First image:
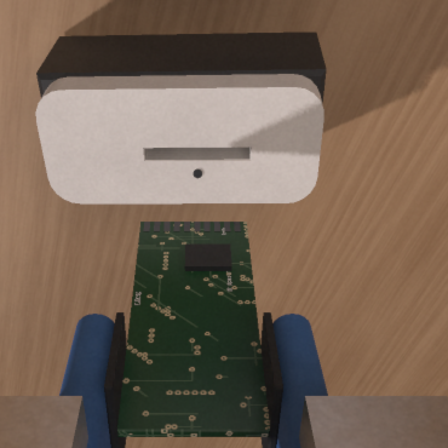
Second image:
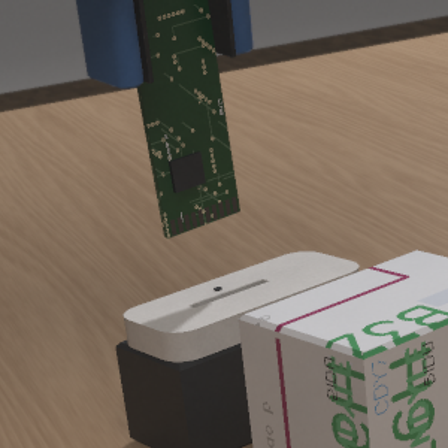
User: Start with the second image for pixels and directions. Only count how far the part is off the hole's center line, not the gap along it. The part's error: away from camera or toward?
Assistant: Away from the camera.

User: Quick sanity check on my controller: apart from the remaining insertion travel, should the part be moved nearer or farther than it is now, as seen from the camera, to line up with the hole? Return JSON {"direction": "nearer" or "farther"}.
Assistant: {"direction": "nearer"}

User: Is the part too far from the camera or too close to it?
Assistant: Too far from the camera, by 6 mm.

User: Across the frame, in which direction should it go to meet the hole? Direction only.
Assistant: right

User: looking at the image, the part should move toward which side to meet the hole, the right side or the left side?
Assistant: the right side

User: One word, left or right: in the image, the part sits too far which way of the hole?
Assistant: left

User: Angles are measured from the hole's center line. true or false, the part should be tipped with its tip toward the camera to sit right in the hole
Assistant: true

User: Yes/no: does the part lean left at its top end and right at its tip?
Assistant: yes

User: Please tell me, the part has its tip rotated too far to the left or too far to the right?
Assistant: Too far to the right.
